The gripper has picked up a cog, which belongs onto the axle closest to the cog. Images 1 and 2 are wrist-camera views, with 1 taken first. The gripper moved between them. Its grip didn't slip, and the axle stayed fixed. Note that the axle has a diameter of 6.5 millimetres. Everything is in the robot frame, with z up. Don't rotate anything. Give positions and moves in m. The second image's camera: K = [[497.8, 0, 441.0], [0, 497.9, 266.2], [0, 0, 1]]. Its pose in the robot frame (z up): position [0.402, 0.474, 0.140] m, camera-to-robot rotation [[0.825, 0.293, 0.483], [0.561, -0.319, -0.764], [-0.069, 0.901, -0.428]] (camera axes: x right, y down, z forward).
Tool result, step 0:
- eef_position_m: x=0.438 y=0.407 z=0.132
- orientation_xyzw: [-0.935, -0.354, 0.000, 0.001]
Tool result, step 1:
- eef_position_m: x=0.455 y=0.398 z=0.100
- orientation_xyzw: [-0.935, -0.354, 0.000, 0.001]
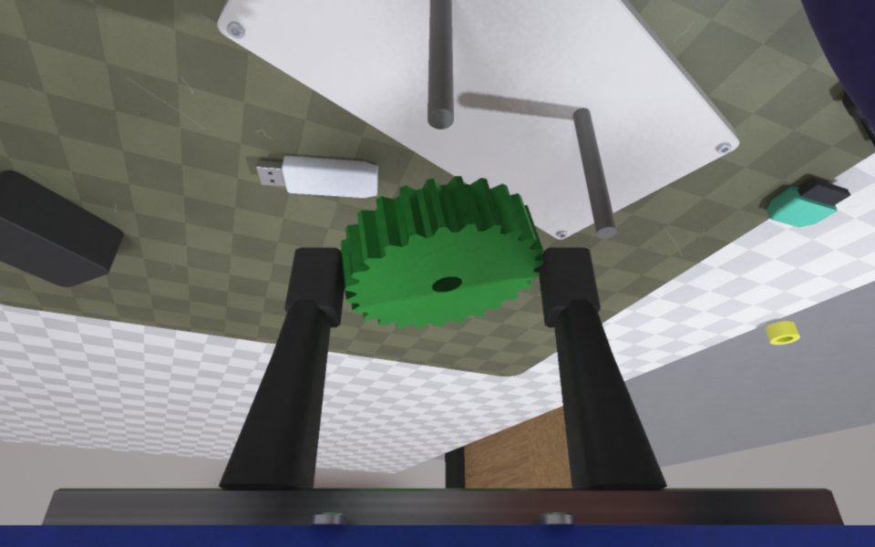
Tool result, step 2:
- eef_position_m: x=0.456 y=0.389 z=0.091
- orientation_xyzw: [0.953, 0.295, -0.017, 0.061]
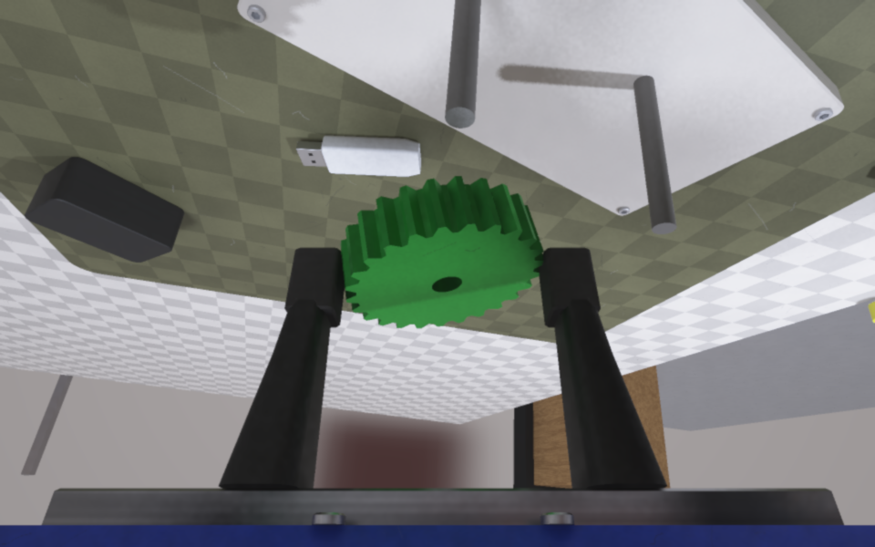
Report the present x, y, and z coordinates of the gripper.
x=0.456 y=0.389 z=0.091

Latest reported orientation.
[0.953, 0.295, -0.017, 0.061]

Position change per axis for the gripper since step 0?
x=0.018 y=-0.018 z=-0.041
